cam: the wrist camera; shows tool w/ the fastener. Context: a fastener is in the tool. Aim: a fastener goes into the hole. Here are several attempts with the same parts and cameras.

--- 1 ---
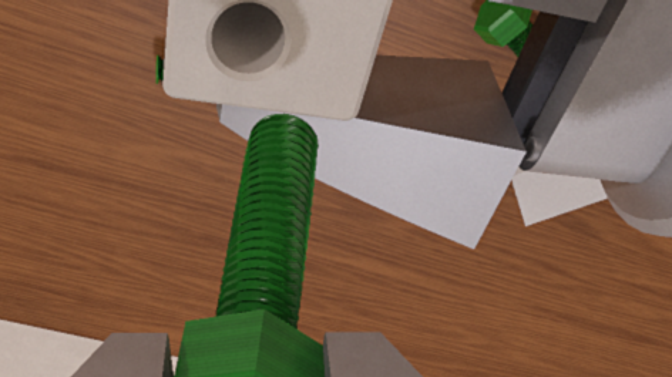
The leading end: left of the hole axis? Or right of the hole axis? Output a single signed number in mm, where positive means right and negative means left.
5.5

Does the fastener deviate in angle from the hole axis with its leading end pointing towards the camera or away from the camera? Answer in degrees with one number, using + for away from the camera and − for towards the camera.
-3

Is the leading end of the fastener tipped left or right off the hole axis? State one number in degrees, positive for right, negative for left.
7

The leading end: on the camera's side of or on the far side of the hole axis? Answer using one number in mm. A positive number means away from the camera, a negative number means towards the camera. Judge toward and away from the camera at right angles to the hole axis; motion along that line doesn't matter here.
7.6
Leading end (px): (283, 141)
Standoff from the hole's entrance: 17.9 mm

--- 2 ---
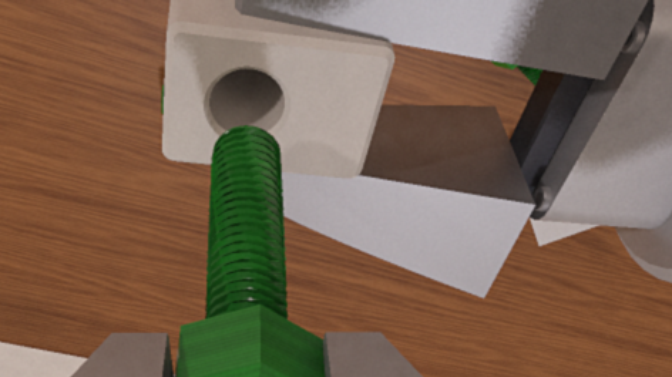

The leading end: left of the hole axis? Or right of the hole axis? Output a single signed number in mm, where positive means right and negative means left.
-0.2

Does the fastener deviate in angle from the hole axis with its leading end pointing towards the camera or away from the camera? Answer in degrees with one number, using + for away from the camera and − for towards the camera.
0

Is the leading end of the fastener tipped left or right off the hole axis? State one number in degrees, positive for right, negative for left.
0

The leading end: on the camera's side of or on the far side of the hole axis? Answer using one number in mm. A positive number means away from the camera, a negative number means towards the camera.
4.8
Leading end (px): (246, 153)
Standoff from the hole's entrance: 6.2 mm

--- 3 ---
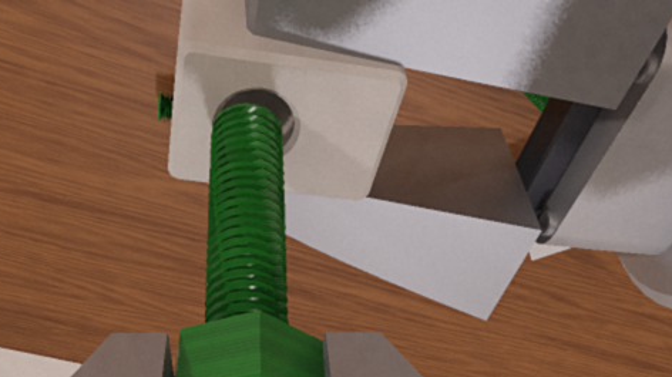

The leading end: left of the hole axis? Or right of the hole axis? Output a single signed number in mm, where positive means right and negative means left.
-1.6

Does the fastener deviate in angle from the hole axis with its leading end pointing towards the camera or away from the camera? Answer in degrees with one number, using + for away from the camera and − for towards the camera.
-6

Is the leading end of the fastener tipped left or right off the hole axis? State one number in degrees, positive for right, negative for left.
0

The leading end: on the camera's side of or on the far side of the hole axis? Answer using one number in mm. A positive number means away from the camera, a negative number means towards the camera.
-0.8
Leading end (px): (246, 131)
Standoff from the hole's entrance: 2.1 mm

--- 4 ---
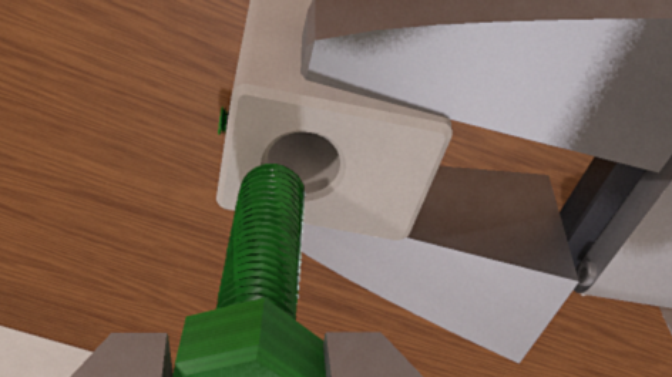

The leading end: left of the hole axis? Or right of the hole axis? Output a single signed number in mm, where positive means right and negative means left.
-5.0

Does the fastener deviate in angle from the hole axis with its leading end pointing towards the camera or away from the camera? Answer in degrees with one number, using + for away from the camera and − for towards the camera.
9

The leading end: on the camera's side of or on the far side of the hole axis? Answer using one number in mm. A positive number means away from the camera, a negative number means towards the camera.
4.5
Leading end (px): (272, 192)
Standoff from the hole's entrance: 2.0 mm

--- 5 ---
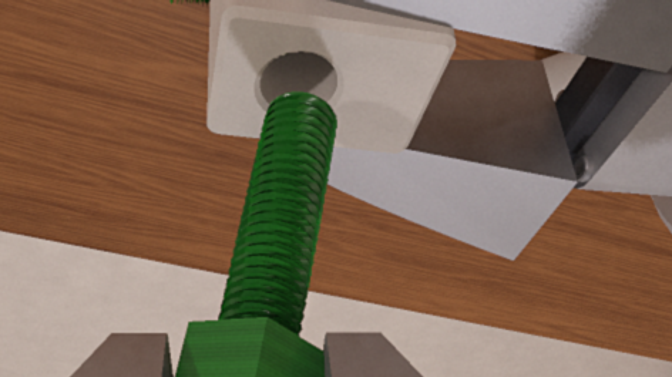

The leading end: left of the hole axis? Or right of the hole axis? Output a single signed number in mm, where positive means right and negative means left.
0.2

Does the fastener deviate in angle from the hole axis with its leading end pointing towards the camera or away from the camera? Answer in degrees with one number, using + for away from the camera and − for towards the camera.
2

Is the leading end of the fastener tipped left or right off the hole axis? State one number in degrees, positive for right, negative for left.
10

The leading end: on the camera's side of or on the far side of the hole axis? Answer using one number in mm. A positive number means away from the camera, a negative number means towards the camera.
0.1
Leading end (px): (301, 119)
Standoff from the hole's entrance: 6.8 mm
